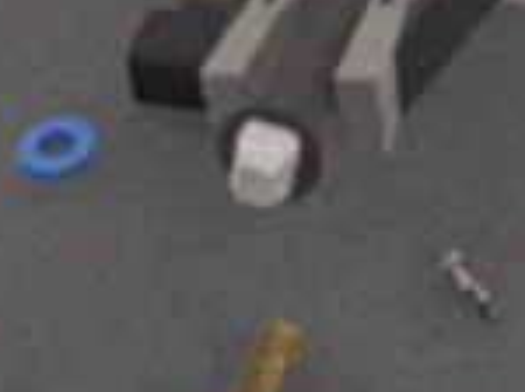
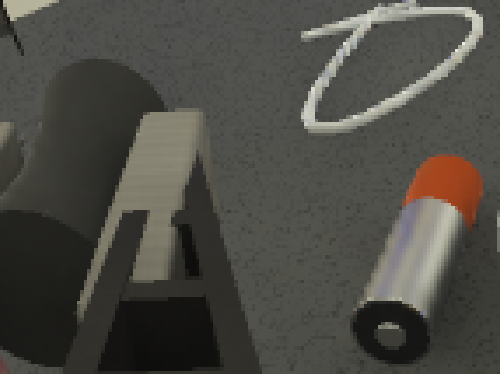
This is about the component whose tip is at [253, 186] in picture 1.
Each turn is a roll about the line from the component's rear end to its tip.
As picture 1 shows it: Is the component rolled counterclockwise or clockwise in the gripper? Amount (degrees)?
clockwise, 18.7 degrees
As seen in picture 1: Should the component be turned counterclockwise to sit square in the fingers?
yes
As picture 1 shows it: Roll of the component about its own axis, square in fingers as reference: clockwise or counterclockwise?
clockwise
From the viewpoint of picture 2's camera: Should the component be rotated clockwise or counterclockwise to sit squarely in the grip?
clockwise
